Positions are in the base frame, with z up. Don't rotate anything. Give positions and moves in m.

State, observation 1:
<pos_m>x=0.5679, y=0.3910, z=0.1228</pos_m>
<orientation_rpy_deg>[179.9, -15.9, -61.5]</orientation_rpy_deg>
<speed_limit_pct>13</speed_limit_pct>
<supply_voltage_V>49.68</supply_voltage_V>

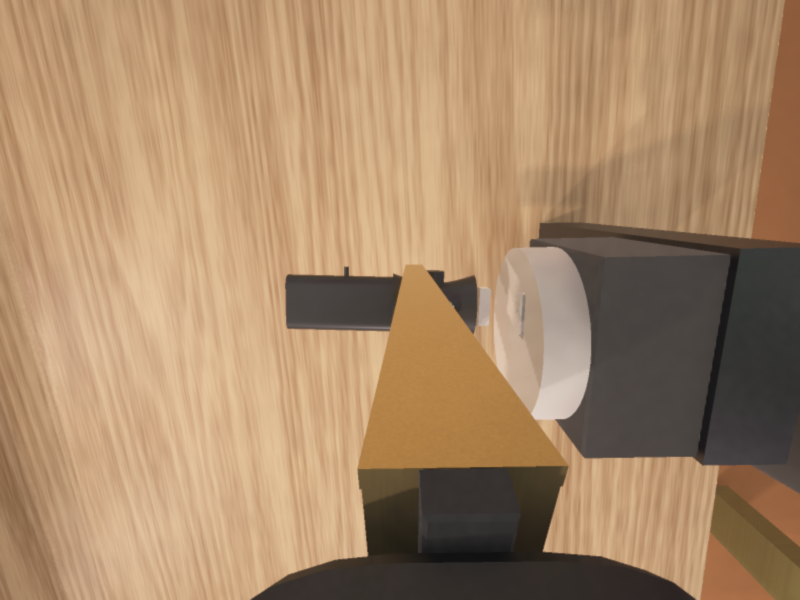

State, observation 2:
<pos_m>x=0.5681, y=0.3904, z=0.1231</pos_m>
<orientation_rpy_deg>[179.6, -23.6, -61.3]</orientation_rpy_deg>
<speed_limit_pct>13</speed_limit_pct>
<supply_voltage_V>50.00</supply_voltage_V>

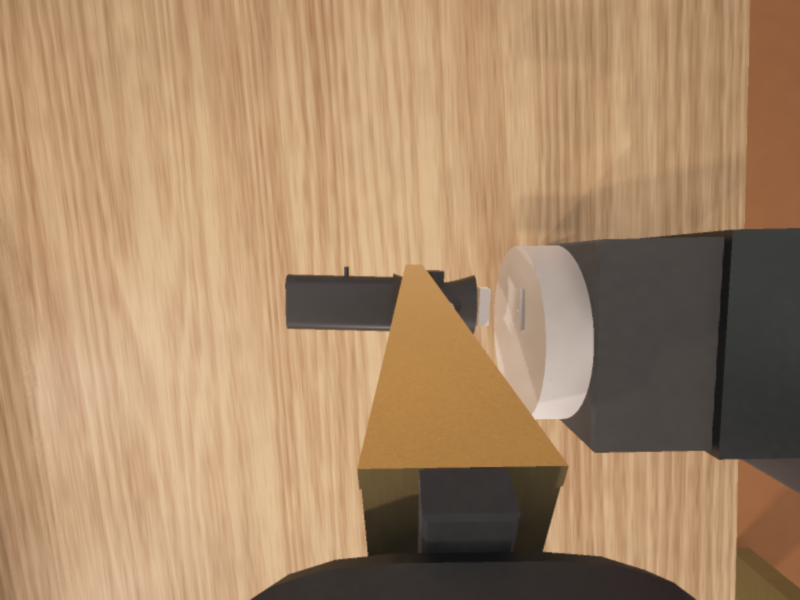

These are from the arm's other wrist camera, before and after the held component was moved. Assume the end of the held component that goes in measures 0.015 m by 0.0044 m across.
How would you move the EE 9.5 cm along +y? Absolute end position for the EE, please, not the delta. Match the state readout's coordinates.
x=0.5681, y=0.4854, z=0.1231
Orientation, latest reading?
[179.6, -23.6, -61.3]
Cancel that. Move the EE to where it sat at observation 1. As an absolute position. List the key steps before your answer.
Now at x=0.5681, y=0.3904, z=0.1231
Move by x=-0.0002, y=0.0006, z=-0.0003
x: 0.5681 - 0.0002 = 0.5679
y: 0.3904 + 0.0006 = 0.3910
z: 0.1231 - 0.0003 = 0.1228
Answer: x=0.5679, y=0.3910, z=0.1228
